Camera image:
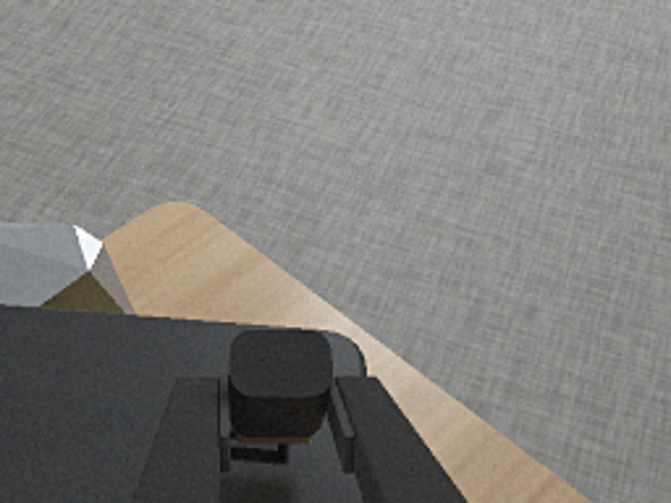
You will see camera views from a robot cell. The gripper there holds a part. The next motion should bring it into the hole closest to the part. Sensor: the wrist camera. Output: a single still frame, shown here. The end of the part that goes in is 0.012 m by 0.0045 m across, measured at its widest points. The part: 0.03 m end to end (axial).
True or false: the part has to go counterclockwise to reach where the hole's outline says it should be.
False.
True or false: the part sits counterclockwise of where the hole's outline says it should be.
True.
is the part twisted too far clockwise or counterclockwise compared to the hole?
counterclockwise
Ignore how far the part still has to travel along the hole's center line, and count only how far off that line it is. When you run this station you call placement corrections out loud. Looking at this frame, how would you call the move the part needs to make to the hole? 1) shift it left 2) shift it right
1
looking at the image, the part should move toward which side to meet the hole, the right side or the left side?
the left side
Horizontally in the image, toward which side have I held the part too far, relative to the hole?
The right.
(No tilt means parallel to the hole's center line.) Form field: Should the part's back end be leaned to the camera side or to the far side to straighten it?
The back end should be leaned 14° to the far side.
